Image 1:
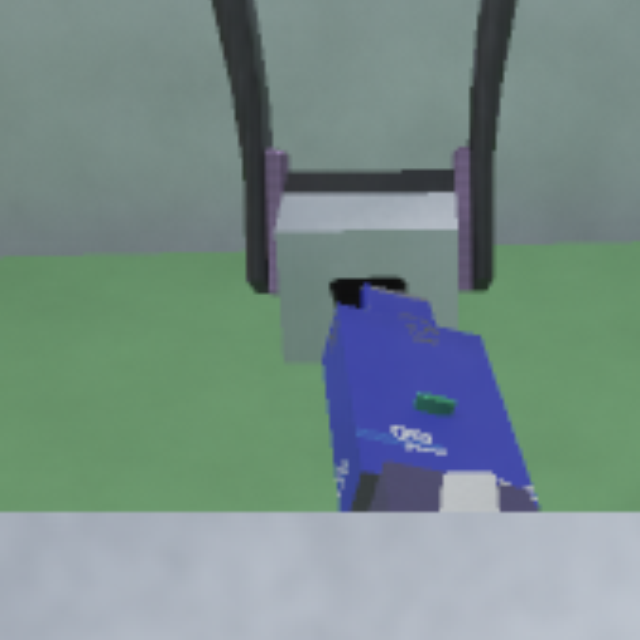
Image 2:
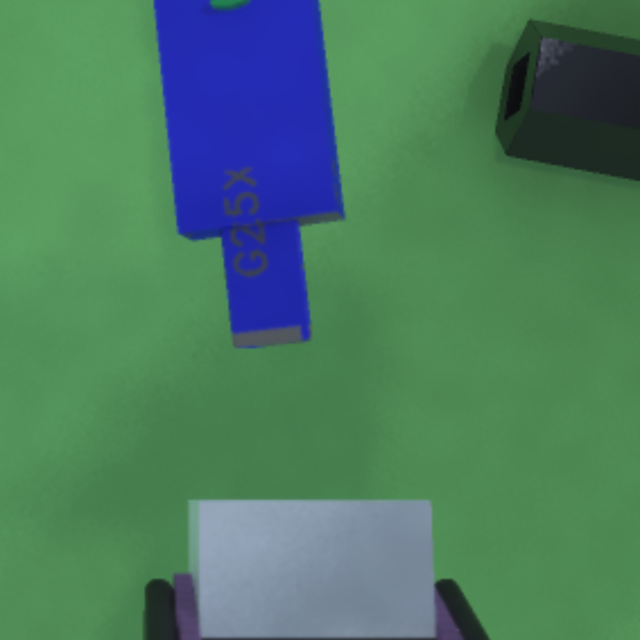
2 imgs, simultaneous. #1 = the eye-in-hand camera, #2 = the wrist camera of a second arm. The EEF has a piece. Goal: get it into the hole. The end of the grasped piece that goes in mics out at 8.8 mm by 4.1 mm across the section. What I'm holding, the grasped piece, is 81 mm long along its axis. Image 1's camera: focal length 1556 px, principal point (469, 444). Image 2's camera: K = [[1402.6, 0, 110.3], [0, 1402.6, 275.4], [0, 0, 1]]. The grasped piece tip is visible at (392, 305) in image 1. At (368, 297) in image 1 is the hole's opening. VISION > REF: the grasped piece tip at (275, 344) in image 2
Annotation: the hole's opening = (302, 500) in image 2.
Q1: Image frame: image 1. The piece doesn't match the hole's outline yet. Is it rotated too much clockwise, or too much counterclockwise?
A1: It's rotated too much clockwise.

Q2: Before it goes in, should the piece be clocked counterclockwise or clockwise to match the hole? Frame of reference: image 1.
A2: counterclockwise

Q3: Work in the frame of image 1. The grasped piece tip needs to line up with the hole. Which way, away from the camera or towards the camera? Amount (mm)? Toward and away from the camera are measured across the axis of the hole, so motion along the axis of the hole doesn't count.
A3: Away, 7 mm

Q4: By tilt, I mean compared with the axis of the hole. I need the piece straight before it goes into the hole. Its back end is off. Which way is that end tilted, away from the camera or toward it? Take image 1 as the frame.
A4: Toward the camera.

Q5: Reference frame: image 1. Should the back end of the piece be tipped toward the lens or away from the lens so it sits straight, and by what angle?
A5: Away from the lens, 2°

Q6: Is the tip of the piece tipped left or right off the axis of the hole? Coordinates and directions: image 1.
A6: Left

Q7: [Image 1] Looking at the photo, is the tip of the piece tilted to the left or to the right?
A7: To the left.

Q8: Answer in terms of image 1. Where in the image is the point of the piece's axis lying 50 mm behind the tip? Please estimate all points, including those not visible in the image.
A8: (435, 496)

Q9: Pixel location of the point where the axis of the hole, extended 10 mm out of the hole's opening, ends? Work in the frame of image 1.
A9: (367, 328)

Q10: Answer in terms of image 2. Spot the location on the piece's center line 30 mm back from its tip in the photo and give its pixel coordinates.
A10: (245, 80)

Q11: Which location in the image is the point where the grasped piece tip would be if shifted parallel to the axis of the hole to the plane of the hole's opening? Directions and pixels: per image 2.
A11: (277, 500)

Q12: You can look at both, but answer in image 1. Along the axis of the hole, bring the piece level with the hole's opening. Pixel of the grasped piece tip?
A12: (393, 253)

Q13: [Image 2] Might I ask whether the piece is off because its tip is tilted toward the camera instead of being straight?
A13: No

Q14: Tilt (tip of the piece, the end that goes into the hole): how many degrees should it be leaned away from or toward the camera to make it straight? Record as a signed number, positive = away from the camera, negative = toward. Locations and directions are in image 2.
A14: -3°
